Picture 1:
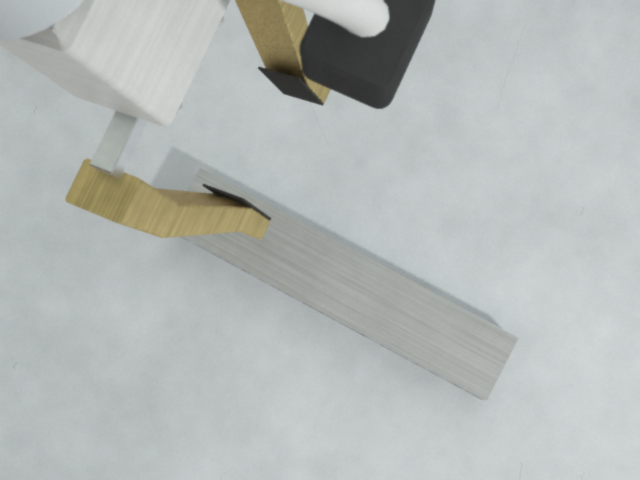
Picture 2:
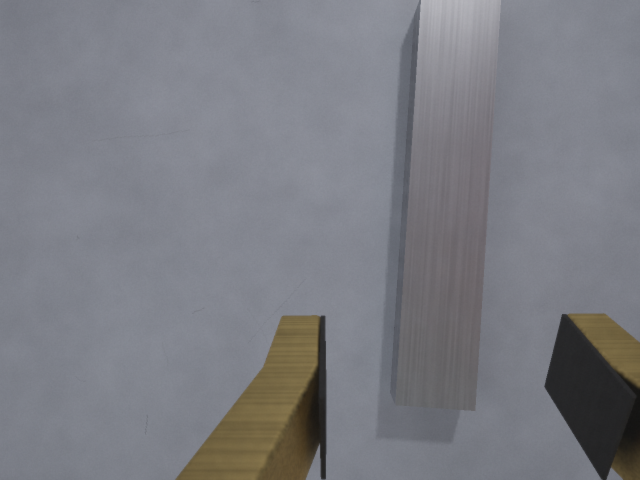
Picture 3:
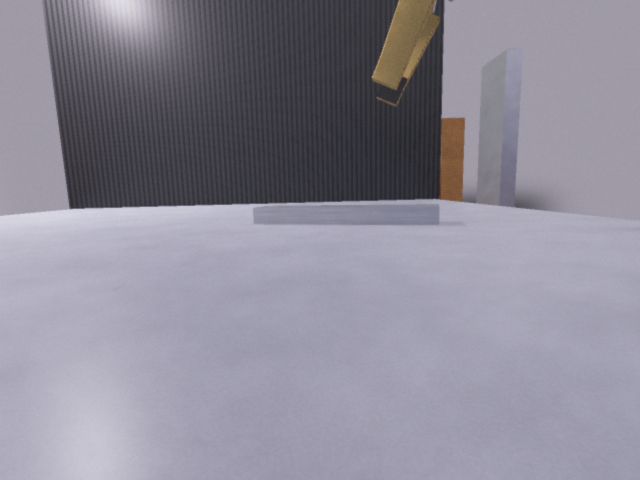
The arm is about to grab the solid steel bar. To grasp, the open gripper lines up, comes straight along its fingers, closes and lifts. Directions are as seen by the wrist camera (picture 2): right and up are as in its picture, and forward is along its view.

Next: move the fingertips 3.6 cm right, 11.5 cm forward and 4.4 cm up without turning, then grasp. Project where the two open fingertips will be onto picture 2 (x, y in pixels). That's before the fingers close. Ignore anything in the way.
(394, 206) and (504, 205)

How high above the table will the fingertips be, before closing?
0.9 cm

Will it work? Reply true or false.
true

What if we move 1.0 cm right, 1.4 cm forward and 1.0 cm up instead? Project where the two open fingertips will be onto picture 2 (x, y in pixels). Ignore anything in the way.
(362, 305) and (563, 303)

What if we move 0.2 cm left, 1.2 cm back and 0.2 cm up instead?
(319, 357) and (573, 356)

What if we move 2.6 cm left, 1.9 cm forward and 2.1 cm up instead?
(233, 264) and (424, 262)
